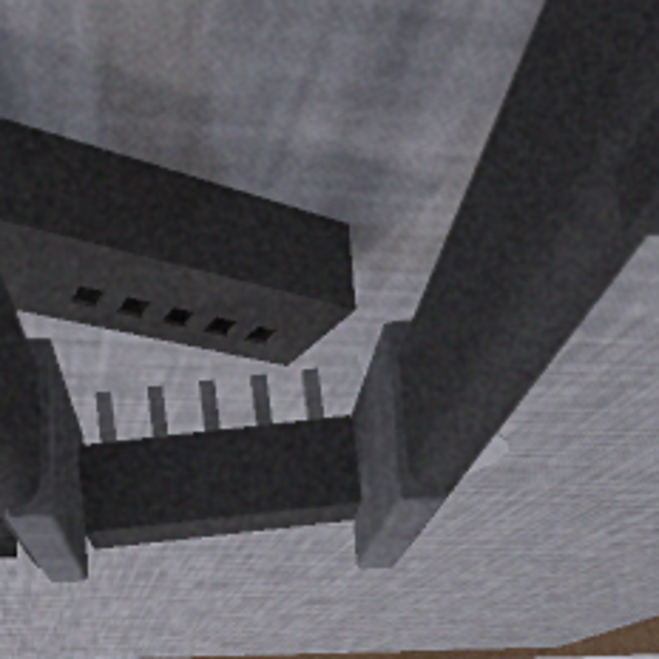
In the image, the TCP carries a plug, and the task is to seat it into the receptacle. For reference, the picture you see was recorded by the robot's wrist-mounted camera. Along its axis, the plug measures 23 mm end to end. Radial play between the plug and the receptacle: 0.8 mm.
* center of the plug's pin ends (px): (206, 383)
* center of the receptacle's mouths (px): (179, 317)
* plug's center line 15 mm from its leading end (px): (217, 477)
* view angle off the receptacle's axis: 60°
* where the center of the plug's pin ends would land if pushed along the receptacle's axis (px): (200, 292)
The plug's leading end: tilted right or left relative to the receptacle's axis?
left
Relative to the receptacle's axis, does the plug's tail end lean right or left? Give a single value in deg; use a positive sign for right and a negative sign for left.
3
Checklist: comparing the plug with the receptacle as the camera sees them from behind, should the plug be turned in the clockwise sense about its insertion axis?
Yes
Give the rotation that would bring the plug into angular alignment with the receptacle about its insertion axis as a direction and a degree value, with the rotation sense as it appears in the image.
clockwise 28 deg
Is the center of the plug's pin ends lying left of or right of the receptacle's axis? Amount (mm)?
3.6 mm right
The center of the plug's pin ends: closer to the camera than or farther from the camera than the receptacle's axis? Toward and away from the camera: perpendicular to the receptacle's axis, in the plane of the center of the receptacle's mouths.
closer
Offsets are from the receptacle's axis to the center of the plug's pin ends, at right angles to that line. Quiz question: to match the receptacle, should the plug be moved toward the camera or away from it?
Away from it
